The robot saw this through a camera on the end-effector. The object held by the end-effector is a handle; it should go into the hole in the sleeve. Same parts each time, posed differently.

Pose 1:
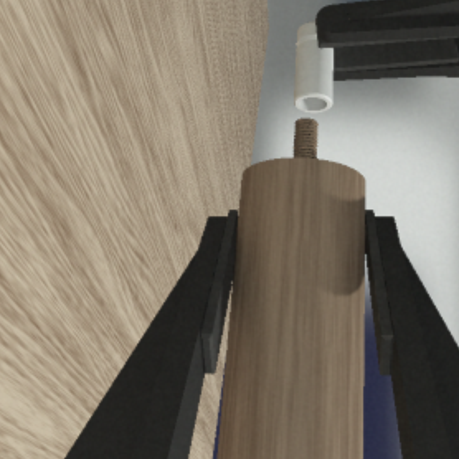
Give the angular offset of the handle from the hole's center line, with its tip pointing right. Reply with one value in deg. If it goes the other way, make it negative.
1
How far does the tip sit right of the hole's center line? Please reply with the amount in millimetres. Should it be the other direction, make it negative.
-1.4
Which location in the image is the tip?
(306, 122)

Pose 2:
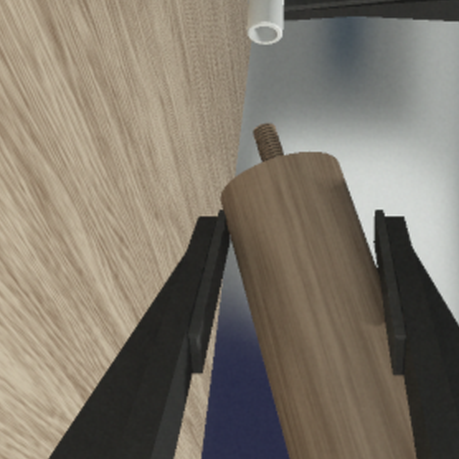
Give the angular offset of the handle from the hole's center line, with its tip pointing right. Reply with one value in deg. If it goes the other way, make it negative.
-18
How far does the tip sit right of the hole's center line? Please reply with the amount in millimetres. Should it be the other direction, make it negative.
1.1
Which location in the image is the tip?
(263, 129)

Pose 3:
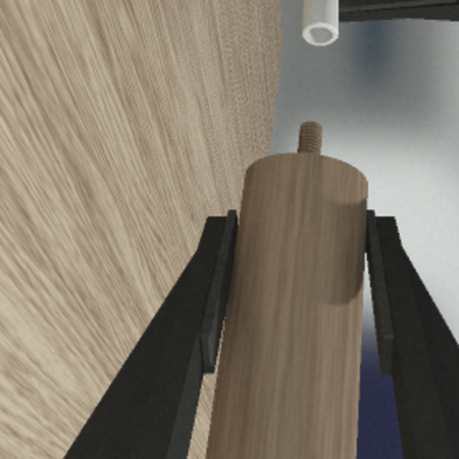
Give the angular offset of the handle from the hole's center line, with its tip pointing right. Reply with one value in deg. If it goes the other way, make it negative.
3
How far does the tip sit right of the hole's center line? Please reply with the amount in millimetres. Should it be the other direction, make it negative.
-1.3
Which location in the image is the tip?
(311, 126)

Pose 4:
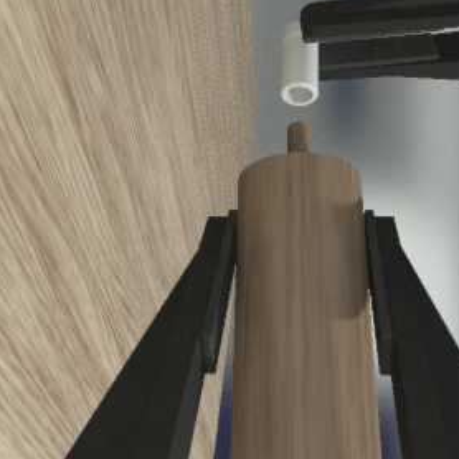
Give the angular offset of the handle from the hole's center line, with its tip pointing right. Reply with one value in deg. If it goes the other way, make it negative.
-2
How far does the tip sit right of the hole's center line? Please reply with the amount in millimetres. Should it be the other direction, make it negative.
0.0
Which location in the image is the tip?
(298, 127)

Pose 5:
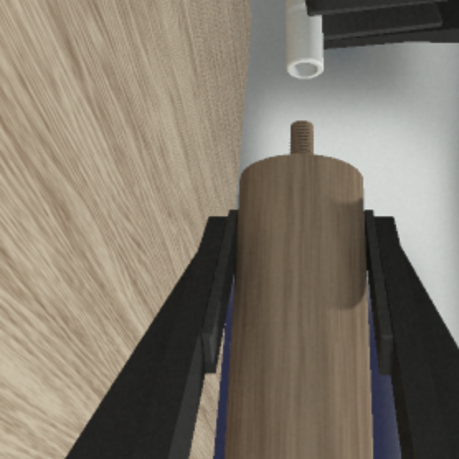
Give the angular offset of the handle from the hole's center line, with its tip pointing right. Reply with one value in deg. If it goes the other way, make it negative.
1
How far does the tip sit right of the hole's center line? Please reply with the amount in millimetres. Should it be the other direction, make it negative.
-0.9
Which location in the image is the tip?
(302, 125)

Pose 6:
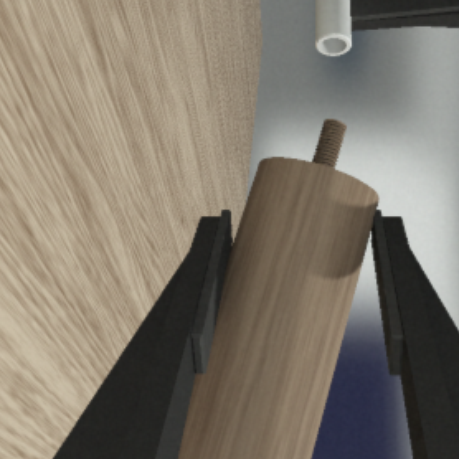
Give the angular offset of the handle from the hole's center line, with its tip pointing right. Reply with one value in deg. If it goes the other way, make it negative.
17
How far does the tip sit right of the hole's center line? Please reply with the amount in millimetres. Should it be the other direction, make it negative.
0.0
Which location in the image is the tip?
(335, 123)

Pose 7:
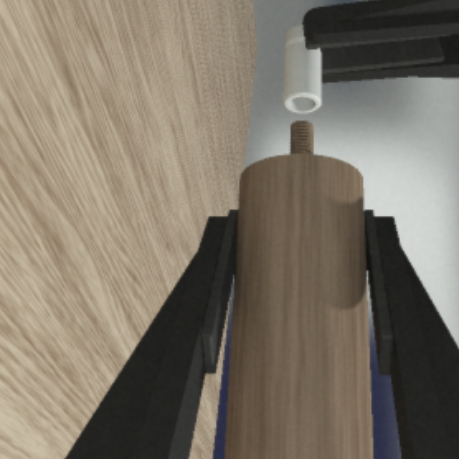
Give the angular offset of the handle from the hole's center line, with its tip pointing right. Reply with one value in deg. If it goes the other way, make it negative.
0
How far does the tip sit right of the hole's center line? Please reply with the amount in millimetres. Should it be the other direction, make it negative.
0.0
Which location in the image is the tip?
(302, 125)

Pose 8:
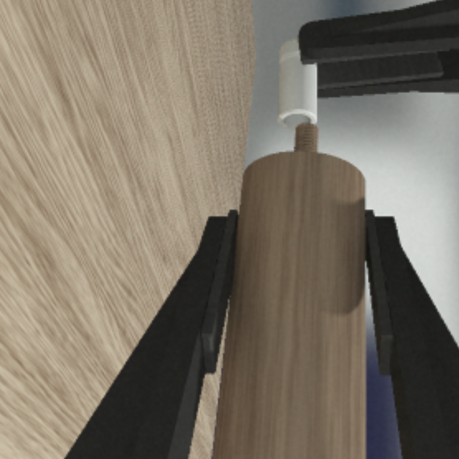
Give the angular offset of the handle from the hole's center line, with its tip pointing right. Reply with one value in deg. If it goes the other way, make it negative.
2
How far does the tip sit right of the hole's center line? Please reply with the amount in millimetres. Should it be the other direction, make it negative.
2.5
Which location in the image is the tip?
(307, 128)
